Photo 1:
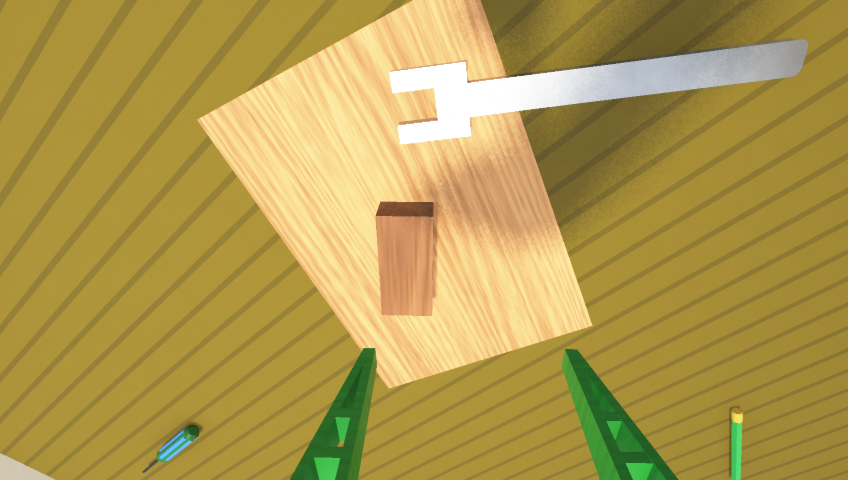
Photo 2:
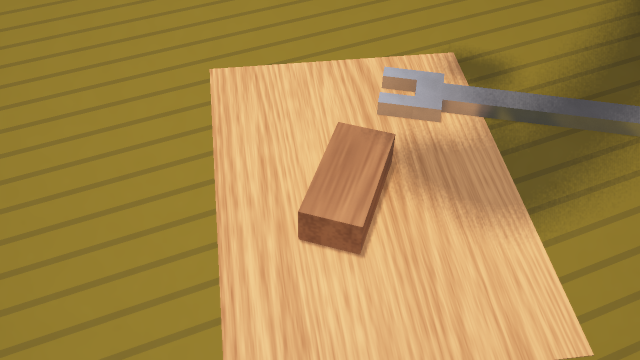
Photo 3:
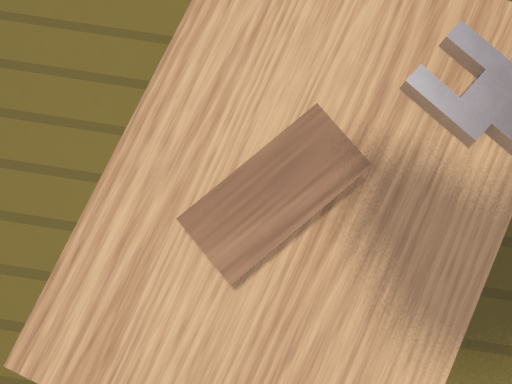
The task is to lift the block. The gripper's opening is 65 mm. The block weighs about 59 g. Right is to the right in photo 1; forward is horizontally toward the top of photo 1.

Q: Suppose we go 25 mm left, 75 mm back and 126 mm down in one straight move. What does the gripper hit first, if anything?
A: Nothing
